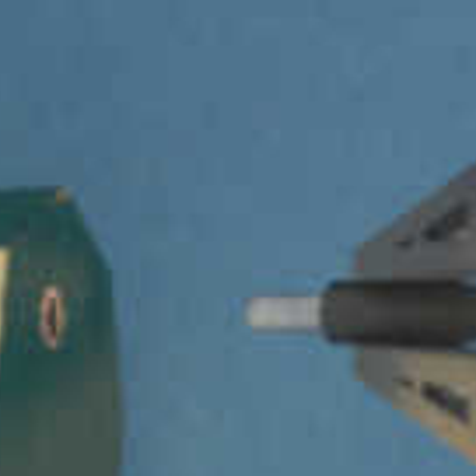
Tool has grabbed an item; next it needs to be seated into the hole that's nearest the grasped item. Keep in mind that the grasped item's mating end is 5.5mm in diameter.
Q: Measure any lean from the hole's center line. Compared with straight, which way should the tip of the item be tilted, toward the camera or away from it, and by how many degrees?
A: Toward the camera, 11.9°
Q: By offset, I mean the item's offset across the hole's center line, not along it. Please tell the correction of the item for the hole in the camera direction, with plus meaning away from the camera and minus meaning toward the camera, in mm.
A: -5.2 mm
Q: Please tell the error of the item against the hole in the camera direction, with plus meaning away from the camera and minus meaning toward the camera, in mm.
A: +5.2 mm
